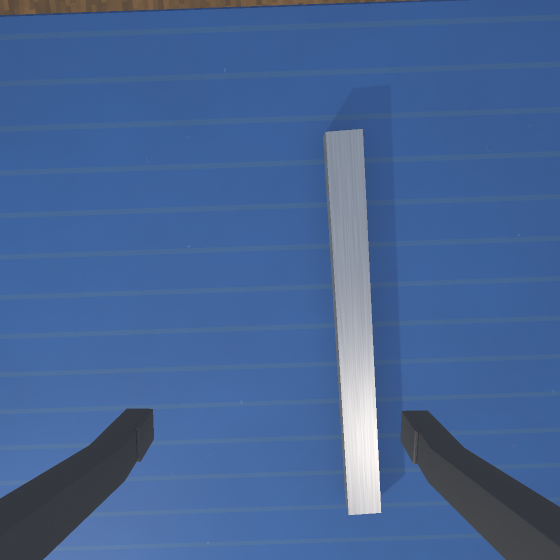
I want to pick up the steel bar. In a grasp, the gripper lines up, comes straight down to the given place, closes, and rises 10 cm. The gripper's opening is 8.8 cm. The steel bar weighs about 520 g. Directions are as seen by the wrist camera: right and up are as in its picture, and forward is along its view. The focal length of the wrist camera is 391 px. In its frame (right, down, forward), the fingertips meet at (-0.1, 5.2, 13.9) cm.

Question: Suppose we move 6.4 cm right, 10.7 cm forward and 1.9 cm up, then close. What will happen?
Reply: It's held firmly, and lifts cleanly.

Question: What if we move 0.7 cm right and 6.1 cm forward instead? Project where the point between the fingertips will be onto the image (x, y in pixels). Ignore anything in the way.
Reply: (292, 380)

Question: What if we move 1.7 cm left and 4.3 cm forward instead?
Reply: (240, 390)

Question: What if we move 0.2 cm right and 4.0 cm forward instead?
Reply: (281, 392)

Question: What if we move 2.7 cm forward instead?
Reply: (277, 401)
